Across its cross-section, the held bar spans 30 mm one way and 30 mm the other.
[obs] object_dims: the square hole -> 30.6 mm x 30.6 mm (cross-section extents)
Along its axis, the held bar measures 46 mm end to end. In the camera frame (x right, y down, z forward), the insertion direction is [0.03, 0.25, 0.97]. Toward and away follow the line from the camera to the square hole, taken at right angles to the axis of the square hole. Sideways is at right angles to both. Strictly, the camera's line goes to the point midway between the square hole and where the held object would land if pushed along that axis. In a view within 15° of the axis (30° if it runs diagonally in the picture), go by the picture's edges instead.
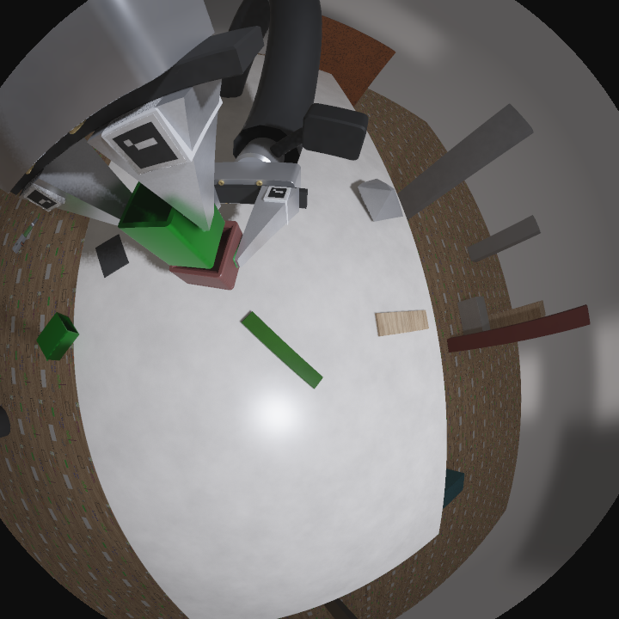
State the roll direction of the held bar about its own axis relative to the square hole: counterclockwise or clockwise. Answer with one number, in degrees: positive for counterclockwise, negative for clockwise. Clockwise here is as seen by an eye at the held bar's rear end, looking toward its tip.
2
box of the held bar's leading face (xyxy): [167, 219, 225, 269]
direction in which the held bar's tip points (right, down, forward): [0.00, 0.20, 0.98]
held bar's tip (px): (195, 242)
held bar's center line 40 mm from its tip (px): (160, 202)

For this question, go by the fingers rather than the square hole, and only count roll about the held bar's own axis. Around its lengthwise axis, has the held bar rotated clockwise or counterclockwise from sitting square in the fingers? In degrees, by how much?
clockwise, 2°

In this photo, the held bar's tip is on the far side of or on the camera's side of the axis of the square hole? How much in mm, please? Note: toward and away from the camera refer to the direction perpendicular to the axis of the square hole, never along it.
camera's side, 6.1 mm
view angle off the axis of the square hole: 39°

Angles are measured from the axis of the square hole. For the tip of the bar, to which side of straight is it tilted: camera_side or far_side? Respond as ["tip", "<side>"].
["tip", "far_side"]

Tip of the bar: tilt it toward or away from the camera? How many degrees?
Toward, 3°
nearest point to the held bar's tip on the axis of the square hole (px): (192, 234)
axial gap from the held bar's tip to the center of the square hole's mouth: 13.7 mm
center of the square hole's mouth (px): (201, 245)
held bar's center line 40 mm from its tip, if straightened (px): (159, 199)
